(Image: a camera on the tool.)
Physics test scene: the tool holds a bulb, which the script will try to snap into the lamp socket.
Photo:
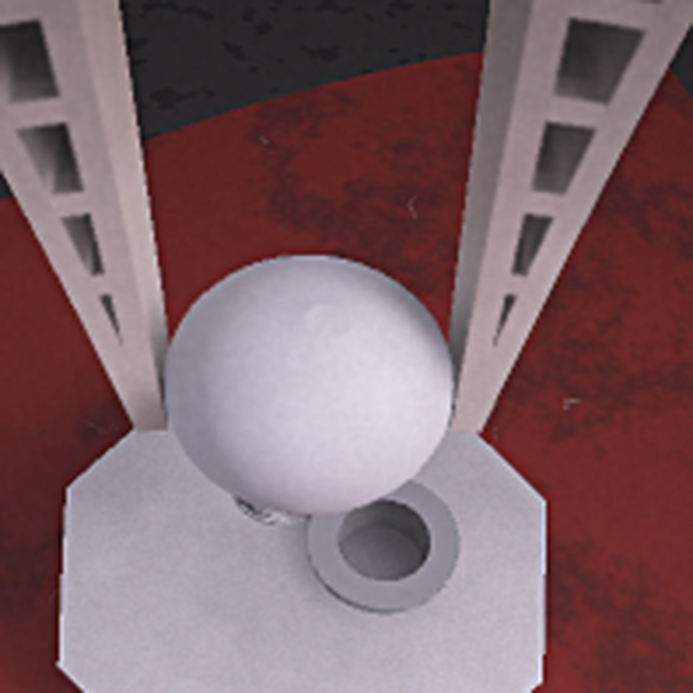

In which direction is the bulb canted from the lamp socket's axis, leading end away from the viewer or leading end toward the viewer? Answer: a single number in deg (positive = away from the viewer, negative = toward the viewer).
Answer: -1

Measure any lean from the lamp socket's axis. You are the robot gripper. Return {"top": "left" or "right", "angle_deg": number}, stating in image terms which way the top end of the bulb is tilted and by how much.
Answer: {"top": "right", "angle_deg": 7}

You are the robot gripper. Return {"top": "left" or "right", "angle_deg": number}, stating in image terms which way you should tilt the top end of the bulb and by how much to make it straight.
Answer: {"top": "left", "angle_deg": 7}

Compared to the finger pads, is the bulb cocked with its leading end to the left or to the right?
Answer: Left

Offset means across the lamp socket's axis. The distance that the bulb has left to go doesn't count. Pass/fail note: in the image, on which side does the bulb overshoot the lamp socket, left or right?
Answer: Left

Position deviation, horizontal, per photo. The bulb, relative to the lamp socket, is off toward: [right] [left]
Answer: Left
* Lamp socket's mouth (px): (384, 540)
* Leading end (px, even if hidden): (279, 482)
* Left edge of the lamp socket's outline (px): (337, 536)
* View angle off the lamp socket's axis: 18°
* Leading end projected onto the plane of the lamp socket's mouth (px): (283, 535)
